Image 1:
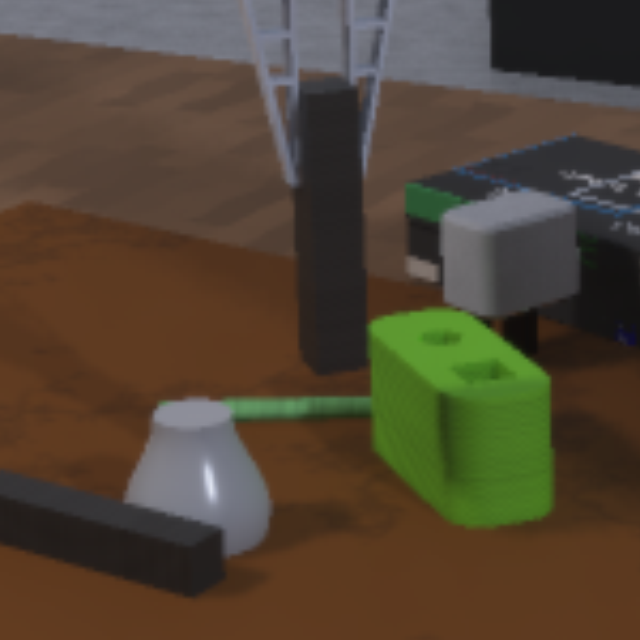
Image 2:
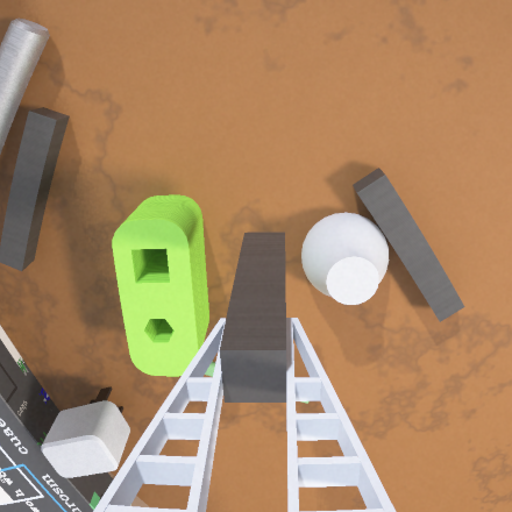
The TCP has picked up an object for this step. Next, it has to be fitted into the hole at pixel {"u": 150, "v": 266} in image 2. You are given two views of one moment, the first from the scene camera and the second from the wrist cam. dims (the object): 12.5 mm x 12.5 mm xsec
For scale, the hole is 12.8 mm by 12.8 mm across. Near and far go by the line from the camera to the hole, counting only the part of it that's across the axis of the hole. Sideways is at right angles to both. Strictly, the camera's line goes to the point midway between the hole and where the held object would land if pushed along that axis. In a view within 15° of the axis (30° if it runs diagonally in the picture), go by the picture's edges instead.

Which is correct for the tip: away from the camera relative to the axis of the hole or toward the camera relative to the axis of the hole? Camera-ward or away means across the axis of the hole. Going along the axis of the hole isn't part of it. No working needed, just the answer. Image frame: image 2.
Toward
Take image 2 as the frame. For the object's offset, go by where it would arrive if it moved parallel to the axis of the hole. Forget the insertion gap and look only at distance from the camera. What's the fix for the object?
Move it away from the camera.
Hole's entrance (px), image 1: [482, 371]
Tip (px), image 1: [334, 363]
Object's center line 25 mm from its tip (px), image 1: [330, 260]
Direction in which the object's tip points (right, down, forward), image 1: [0.06, 0.98, 0.20]
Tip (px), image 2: [265, 251]
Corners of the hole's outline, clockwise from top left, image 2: [131, 249], [166, 248], [170, 282], [135, 283]
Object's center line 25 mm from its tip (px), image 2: [262, 285]
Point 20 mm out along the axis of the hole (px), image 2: [135, 291]
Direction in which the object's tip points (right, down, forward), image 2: [0.00, -0.48, 0.88]
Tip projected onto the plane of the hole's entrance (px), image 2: [266, 238]
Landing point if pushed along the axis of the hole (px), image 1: [336, 409]
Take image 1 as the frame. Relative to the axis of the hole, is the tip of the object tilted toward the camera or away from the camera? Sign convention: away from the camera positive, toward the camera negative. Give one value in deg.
0
